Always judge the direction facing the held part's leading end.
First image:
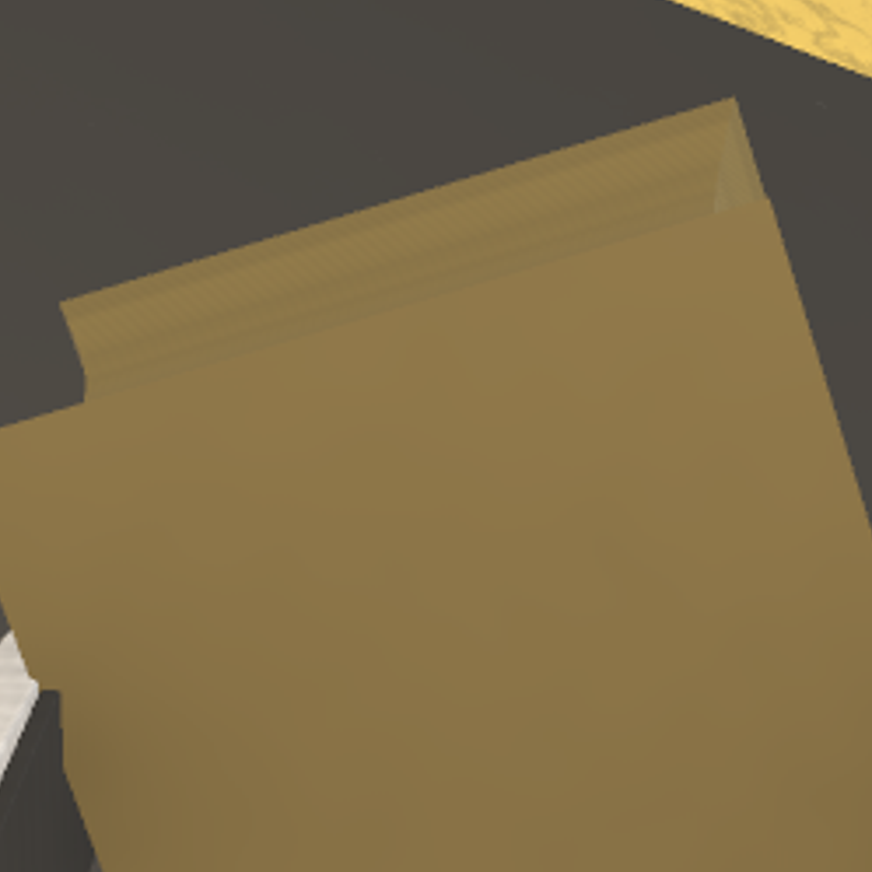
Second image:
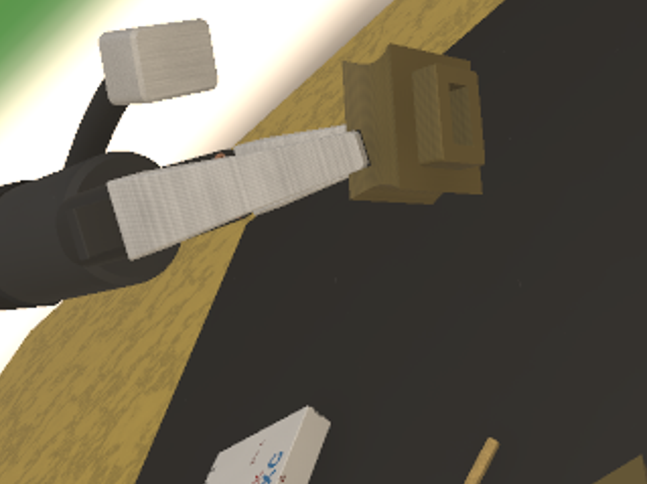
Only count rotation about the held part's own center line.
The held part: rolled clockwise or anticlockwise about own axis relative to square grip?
clockwise

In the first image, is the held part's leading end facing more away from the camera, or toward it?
away
